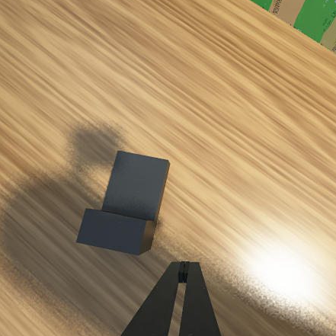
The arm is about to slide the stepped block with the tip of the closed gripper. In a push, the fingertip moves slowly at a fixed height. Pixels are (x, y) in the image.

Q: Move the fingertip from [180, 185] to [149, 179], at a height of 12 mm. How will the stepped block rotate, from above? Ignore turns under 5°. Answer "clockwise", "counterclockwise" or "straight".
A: counterclockwise
